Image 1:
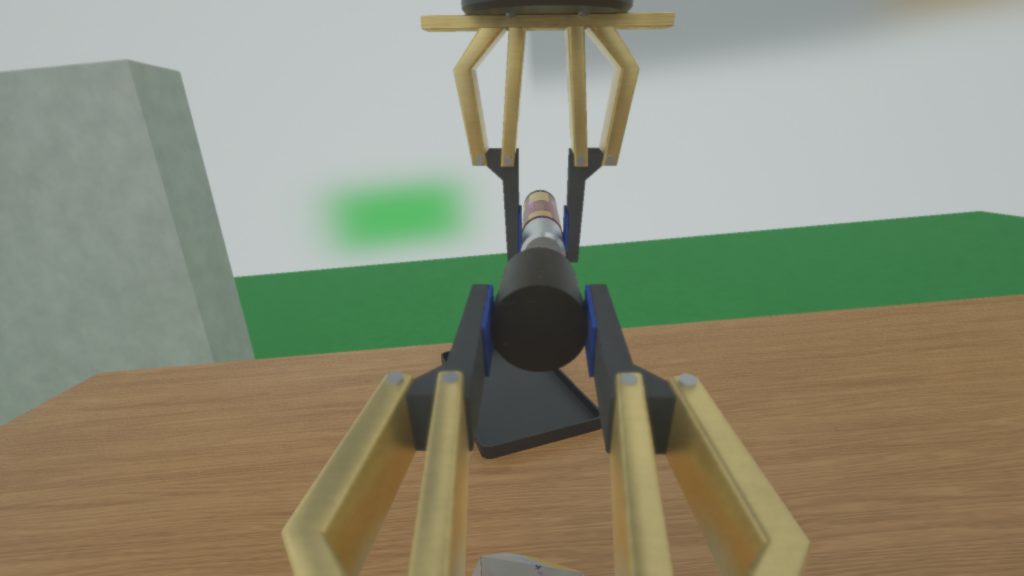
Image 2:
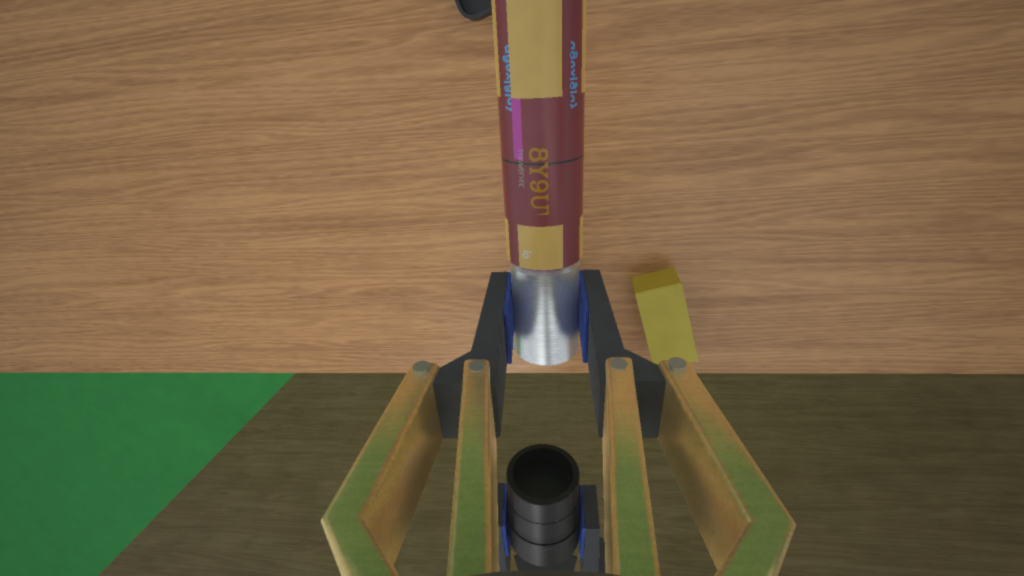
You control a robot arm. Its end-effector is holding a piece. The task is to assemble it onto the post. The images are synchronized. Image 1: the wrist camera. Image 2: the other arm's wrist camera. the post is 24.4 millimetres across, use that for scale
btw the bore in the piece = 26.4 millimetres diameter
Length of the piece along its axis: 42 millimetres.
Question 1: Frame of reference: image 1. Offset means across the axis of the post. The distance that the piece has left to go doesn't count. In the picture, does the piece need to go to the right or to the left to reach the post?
It needs to go to the right.
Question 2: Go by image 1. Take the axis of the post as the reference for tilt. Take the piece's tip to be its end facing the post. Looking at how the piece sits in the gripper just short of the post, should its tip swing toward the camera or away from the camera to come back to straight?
Its tip should swing 3.1° away from the camera.
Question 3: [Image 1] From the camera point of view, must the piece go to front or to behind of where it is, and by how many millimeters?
To behind, 6 mm
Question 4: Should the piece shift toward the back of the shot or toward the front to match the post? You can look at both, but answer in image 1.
Toward the back
